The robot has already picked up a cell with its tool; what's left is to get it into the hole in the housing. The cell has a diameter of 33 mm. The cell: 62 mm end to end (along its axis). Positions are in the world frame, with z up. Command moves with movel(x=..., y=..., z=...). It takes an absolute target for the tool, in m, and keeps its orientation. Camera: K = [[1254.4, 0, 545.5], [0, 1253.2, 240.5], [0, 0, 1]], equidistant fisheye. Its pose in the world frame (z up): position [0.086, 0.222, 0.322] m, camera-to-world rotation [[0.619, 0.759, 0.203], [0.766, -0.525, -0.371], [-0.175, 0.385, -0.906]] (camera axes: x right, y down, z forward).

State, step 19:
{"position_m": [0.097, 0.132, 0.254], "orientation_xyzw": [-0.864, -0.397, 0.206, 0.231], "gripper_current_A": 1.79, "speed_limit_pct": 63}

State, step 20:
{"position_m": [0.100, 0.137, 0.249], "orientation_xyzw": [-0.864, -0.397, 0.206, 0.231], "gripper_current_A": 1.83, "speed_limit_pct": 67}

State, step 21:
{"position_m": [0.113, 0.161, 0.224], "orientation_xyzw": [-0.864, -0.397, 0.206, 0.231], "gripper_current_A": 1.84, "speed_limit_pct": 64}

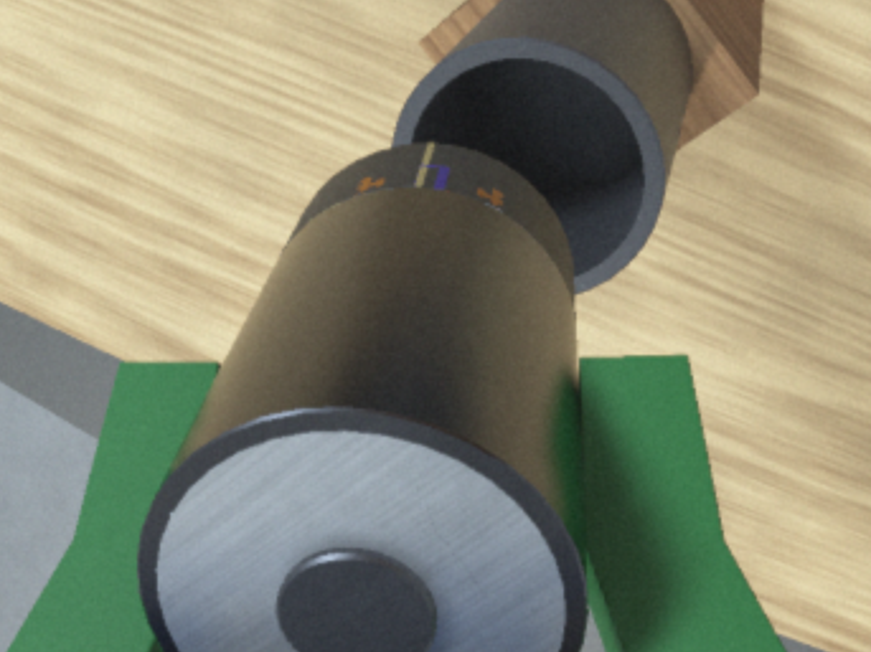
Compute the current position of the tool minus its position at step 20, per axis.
[0.013, 0.024, -0.025]
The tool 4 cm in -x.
movel(x=0.073, y=0.161, z=0.224)
